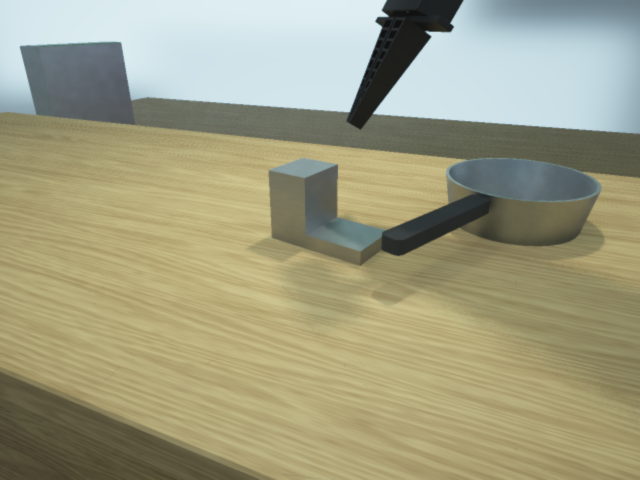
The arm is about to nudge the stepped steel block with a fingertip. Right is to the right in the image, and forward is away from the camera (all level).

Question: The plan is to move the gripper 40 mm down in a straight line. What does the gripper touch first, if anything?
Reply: Nothing
